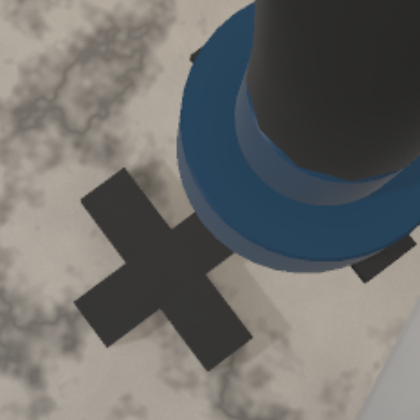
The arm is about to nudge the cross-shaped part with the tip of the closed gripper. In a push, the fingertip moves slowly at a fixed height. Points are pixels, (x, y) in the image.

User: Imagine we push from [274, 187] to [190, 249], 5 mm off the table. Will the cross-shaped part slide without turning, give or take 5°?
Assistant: Yes
